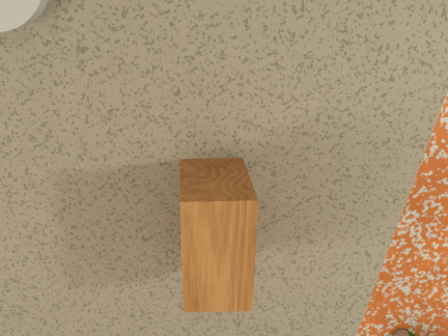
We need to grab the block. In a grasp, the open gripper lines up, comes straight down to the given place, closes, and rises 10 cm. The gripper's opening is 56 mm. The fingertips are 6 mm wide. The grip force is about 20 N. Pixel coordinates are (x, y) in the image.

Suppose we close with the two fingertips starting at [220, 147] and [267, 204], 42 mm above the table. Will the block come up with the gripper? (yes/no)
no
